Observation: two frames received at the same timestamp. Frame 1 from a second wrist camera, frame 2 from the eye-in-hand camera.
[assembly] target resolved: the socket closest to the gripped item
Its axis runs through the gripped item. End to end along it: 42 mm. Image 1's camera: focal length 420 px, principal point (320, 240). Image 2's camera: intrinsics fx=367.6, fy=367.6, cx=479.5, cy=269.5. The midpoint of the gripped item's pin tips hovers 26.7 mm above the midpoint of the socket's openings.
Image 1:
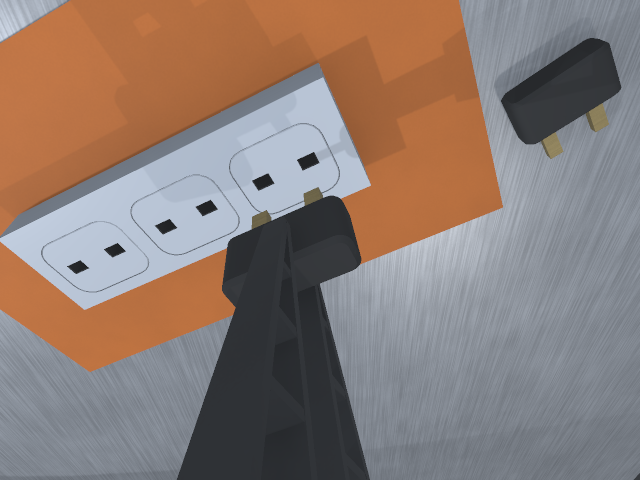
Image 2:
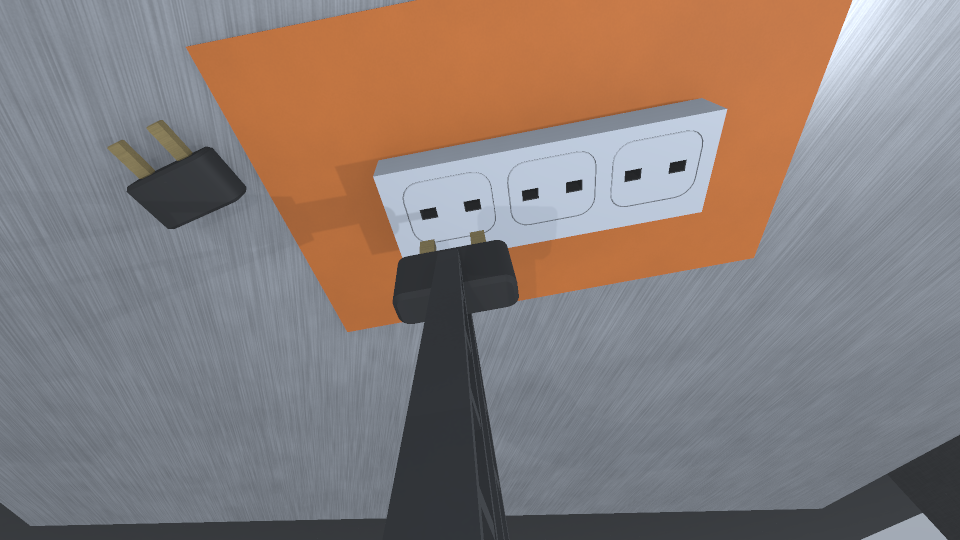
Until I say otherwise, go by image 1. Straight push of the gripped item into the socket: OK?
Yes. It's lined up and straight, so slide it straight in.
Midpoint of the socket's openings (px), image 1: (285, 171)
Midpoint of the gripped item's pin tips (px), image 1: (287, 205)
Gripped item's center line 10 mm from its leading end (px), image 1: (288, 219)
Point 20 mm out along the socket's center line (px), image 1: (286, 196)
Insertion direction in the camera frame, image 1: [-0.09, -0.61, 0.79]
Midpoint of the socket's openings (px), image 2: (450, 209)
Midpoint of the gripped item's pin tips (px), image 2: (452, 239)
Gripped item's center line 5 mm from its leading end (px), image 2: (453, 245)
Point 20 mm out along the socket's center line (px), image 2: (452, 230)
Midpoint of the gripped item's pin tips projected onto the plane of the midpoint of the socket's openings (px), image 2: (450, 209)
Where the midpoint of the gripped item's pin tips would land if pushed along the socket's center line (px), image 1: (285, 171)
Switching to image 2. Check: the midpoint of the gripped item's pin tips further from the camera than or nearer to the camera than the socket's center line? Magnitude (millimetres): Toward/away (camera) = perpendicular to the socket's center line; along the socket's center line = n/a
Further, 0.1 mm
